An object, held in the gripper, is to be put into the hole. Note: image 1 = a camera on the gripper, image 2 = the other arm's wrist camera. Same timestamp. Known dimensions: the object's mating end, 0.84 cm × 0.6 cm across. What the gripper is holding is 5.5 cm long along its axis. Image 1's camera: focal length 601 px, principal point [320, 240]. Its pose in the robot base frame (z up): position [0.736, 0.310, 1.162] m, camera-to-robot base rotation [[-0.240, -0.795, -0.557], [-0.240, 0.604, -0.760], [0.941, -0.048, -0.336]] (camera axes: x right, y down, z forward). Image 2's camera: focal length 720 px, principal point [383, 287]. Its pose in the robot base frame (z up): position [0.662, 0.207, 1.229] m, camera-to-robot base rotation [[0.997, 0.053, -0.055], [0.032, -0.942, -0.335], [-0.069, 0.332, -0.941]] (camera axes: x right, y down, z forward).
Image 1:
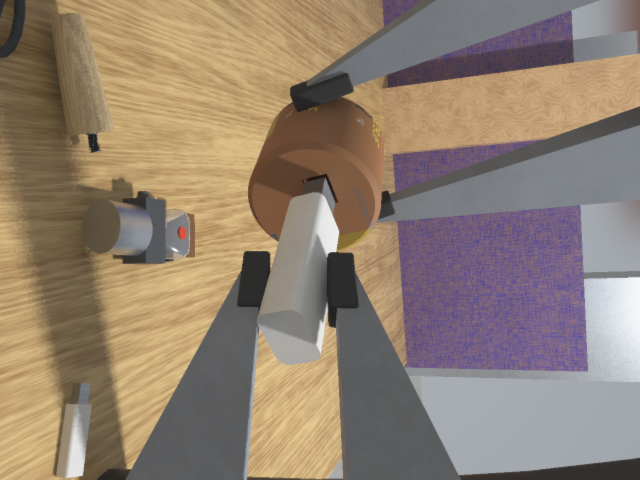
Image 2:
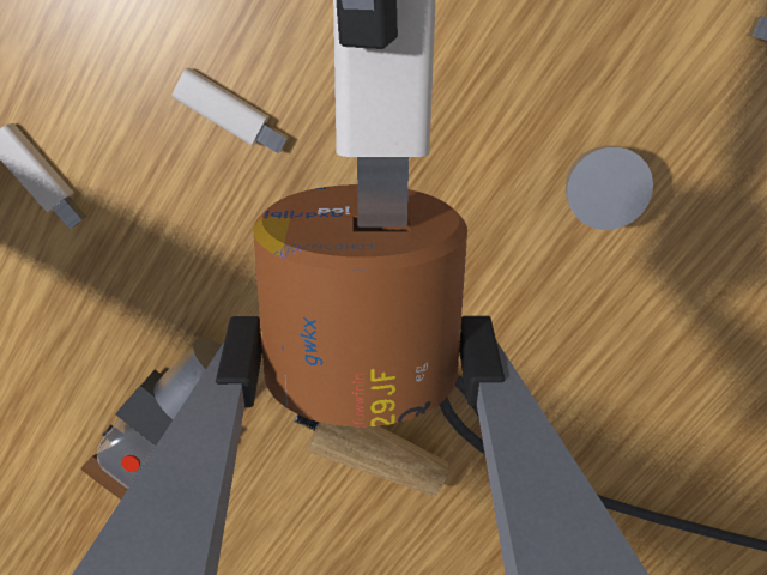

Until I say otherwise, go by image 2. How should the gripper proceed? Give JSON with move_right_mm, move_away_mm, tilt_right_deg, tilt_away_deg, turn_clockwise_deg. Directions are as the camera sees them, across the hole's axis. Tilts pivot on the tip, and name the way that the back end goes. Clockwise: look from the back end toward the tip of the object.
{"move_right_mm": -0.2, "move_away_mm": 0.2, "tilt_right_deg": 0, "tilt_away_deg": 0, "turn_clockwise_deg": 0}

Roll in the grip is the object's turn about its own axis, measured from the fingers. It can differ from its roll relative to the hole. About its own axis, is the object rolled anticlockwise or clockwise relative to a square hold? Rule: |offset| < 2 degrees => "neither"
anticlockwise
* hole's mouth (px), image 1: [320, 191]
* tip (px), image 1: [320, 191]
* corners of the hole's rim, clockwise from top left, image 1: [301, 180], [326, 173], [337, 202], [313, 207]
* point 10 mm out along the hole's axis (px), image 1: [315, 211]
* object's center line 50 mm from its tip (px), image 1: [293, 319]
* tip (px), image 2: [381, 220]
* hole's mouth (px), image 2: [381, 223]
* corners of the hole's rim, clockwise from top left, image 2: [353, 215], [407, 215], [409, 231], [353, 231]
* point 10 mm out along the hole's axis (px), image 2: [381, 168]
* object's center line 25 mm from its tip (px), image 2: [383, 73]
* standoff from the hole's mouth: 0.5 mm
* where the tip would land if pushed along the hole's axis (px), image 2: [381, 223]
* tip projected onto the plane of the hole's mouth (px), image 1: [320, 190]
